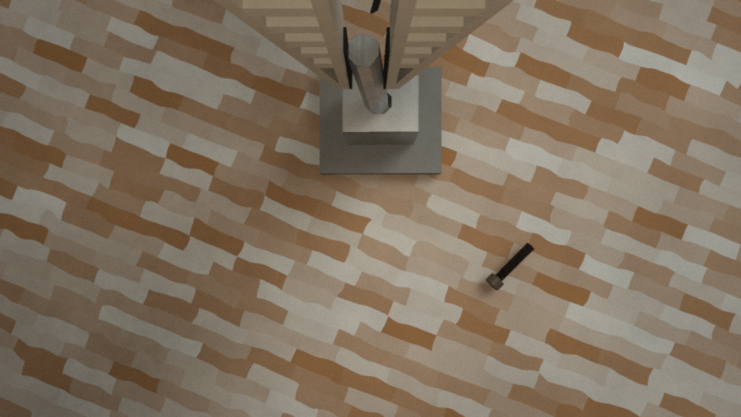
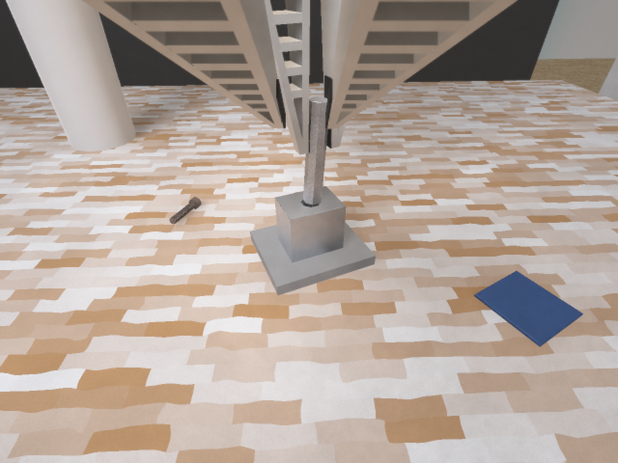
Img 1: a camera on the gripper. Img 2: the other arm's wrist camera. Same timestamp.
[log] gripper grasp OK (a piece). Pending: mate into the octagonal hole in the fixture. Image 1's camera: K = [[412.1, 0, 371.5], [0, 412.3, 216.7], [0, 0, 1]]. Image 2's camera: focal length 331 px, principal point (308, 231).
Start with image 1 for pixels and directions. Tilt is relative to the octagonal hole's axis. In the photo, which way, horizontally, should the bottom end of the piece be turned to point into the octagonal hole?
Left
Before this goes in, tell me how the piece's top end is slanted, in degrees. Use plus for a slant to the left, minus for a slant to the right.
+3.9°
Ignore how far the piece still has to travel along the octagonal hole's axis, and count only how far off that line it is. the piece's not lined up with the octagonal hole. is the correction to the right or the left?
to the right
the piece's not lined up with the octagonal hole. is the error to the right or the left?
to the left
